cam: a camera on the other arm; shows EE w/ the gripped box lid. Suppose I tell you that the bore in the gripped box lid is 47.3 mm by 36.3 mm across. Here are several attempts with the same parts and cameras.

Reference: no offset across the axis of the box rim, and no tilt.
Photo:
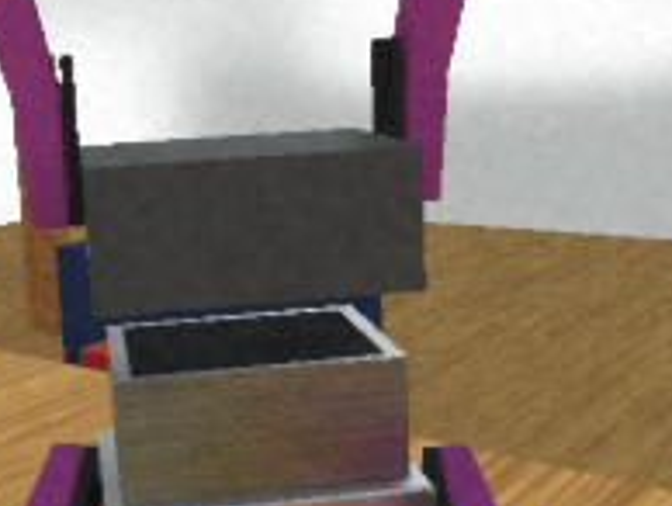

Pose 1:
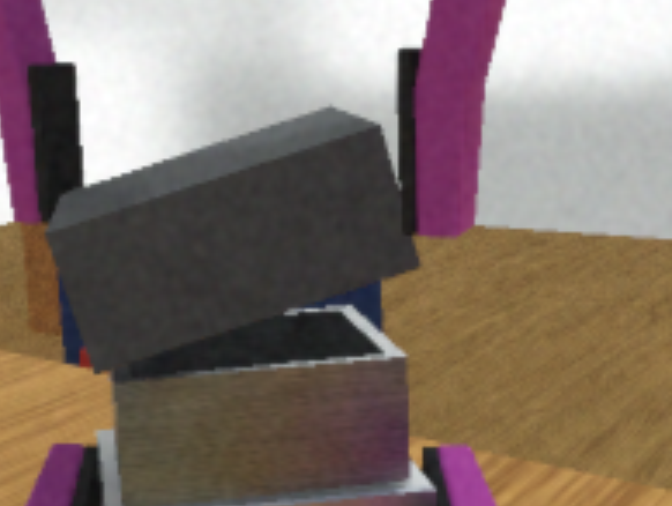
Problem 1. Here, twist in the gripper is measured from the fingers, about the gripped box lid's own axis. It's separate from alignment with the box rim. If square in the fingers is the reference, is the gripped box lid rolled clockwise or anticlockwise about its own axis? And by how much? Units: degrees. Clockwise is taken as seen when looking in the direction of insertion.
Anticlockwise, 32 deg

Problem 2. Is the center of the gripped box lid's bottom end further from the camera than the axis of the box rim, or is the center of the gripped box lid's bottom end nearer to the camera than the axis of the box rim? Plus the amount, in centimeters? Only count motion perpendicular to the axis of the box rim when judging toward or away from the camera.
Nearer, 0.31 cm

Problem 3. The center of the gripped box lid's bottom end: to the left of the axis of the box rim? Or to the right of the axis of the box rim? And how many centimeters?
Right, 0.04 cm

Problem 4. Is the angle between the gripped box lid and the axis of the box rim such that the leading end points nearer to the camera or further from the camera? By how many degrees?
Further, 2 deg
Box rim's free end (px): [245, 340]
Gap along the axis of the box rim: 0.95 cm

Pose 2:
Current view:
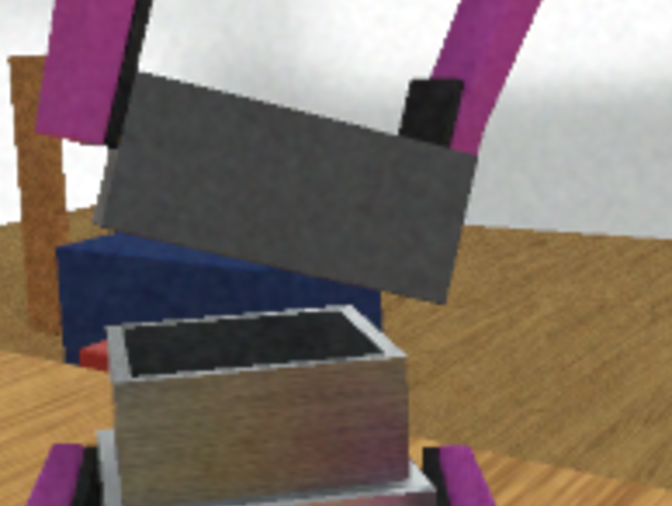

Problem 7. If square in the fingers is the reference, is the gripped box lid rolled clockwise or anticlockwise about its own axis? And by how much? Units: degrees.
Clockwise, 25 deg

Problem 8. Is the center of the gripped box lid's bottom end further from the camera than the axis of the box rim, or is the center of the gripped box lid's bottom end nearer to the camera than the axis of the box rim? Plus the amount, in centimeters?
Nearer, 0.96 cm

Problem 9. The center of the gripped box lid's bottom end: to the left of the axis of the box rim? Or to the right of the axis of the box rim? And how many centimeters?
Right, 0.18 cm

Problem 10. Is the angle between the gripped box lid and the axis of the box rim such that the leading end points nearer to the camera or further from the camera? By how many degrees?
Nearer, 11 deg
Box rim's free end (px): [245, 340]
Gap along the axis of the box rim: 1.57 cm

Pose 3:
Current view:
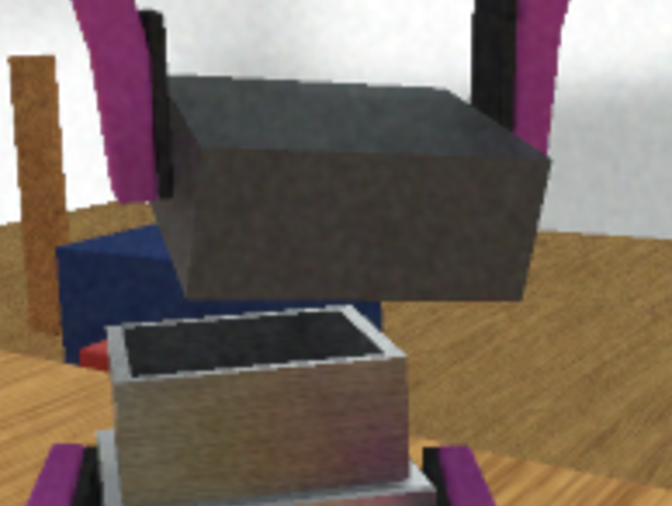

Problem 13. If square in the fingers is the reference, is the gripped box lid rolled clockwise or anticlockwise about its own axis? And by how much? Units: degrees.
Clockwise, 1 deg

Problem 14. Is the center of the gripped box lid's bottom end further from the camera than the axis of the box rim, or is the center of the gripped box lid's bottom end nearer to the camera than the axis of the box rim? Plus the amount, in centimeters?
Nearer, 0.73 cm

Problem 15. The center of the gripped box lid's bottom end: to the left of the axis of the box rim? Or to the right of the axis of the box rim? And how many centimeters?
Right, 1.34 cm

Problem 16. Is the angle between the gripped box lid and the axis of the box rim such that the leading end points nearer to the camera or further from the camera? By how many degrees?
Further, 11 deg
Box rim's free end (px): [245, 340]
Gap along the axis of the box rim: 1.70 cm

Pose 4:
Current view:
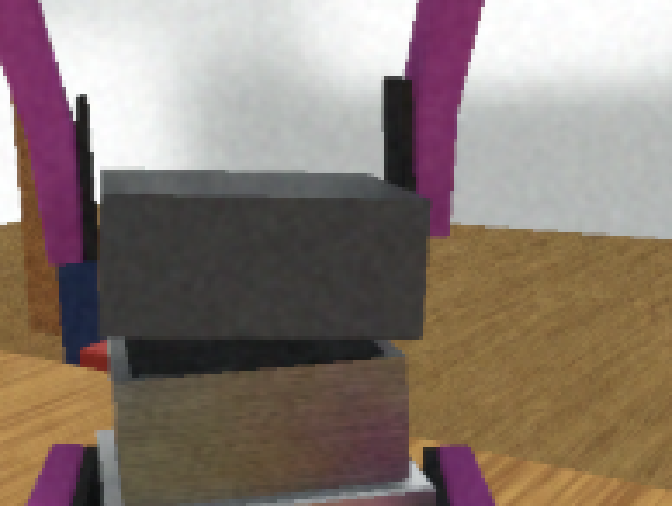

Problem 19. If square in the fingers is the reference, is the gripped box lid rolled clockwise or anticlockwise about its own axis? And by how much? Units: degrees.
0 deg

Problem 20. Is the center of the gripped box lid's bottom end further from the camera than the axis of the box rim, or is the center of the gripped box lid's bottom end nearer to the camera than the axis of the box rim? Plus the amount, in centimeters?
Further, 0.44 cm

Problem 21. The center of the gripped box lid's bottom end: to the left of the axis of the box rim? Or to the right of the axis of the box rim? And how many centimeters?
Right, 0.05 cm

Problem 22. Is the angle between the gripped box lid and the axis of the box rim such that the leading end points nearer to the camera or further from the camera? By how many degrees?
Nearer, 1 deg
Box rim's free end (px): [245, 340]
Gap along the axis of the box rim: 0.41 cm

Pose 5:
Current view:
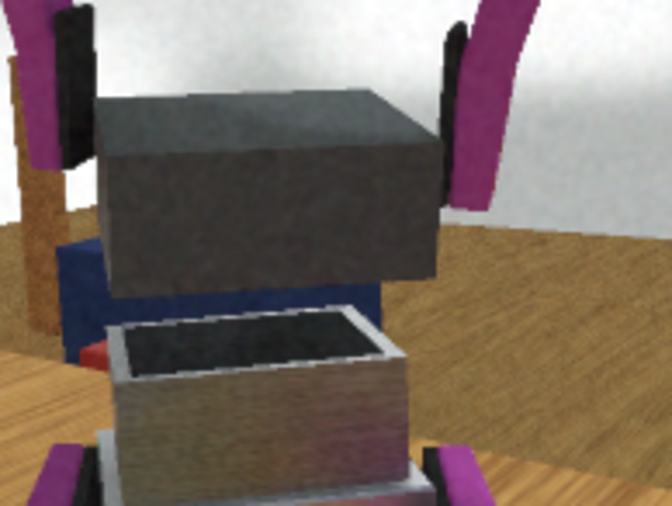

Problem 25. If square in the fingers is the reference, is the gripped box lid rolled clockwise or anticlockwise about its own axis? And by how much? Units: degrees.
Anticlockwise, 27 deg

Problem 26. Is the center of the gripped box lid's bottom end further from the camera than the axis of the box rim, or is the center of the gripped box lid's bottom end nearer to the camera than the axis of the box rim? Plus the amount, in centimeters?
Further, 0.33 cm

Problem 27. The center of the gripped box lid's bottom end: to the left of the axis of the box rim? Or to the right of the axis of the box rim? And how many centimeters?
Right, 0.21 cm

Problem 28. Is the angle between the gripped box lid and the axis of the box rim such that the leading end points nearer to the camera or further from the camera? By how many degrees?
Further, 9 deg
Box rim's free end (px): [245, 340]
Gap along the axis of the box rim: 1.57 cm

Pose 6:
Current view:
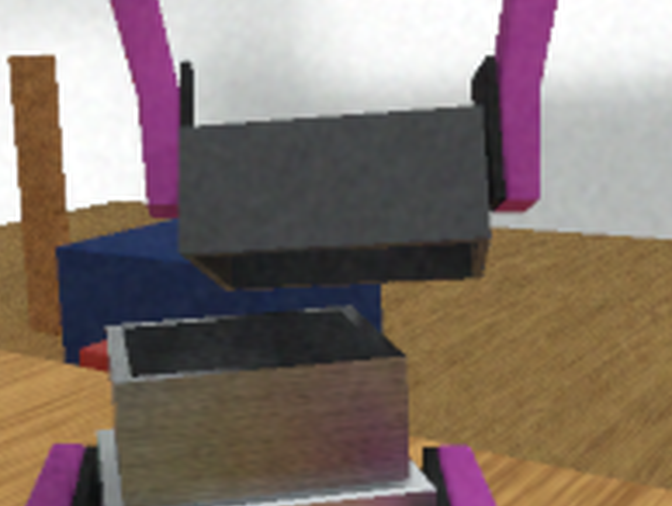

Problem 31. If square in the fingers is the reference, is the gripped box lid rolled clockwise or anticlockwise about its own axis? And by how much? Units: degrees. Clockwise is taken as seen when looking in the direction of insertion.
Clockwise, 11 deg

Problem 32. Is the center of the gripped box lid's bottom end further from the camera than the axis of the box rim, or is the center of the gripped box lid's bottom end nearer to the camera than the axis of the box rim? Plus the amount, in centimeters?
Further, 1.40 cm

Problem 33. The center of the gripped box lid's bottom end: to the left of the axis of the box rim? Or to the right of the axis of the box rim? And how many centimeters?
Right, 1.76 cm

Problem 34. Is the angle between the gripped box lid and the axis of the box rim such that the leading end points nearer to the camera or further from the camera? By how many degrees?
Nearer, 22 deg
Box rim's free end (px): [245, 340]
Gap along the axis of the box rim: 0.90 cm
